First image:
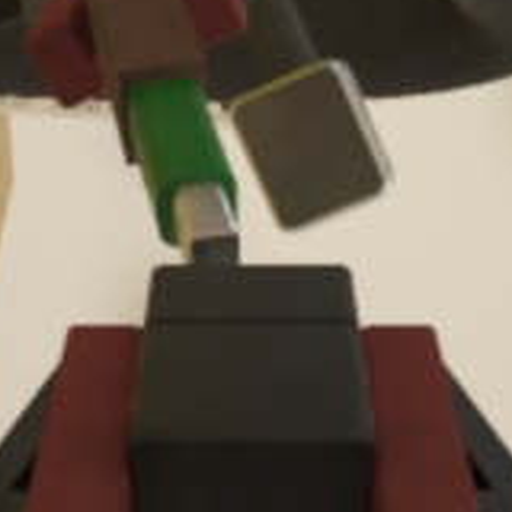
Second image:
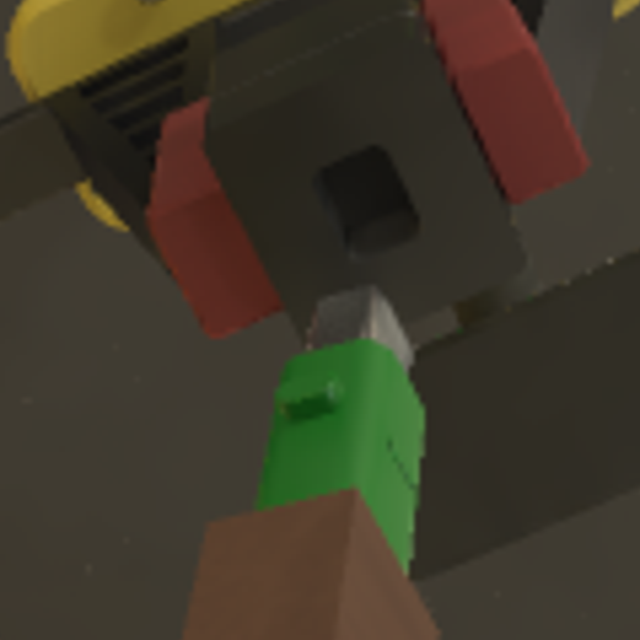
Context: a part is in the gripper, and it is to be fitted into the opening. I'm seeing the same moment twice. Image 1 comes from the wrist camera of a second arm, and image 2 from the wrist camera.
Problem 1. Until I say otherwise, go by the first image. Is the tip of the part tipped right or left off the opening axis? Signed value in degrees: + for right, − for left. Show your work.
Tip at [215, 261]
50 mm back along its center line: [131, 10]
If it were straight, that would be at [225, 70]
The difference has a component of 94.0 px left
At about 7.38 px/mm, that's 94.0 / 7.38 = 12.7 mm
Its rear end leans asin(12.7 / 50) = 15° that way, so its tip points right
So: 15

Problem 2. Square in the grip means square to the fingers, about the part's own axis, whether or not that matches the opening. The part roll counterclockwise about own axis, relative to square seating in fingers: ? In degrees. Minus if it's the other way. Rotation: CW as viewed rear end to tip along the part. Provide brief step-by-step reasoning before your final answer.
Across its tip, its midline runs from [189, 266] to [241, 257]
Square in the fingers, that would run from [192, 273] to [238, 249]
So it's rolled about 25° counterclockwise
So: 25

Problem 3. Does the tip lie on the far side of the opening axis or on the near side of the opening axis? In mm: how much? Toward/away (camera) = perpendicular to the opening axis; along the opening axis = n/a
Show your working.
The first image: tip at [215, 261], opening at [251, 354]
The second image: tip at [364, 326], opening at [367, 204]
Let g be the gap along the axis, d the offset away from the first image's camera, and s the offset to the right in the first image
s ≈ -3.7 mm
In the first image it looks 9.1 mm out along the axis: 0.6 g - 0.8 d - 0.02 s = 9.1
In the second image it looks 8.8 mm out along the axis: 0.32 g - 0.91 d - 0.28 s = 8.8
Solving: g = 6.9 mm, d = -6.1 mm
So: 6.1 mm to the near side

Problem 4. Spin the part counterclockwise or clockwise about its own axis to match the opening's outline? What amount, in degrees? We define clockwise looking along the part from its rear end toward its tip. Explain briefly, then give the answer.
Across its tip, its midline runs from [189, 266] to [241, 257]
Matched to the opening, that would run from [189, 265] to [241, 257]
So it's rolled about 2° clockwise
So: 2° counterclockwise

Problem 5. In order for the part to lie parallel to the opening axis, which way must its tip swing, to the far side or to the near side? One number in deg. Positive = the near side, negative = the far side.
11

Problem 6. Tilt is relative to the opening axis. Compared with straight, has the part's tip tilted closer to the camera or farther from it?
Farther from the camera.
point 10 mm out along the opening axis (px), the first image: [251, 297]
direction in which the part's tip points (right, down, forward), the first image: [0.25, 0.54, -0.80]
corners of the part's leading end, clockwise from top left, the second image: [311, 299], [377, 280], [415, 354], [350, 371]
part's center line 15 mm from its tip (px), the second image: [343, 466]
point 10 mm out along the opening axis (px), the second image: [375, 249]
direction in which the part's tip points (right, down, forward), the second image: [0.12, -0.63, 0.77]
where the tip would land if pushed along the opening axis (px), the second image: [359, 291]
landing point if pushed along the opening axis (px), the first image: [213, 301]
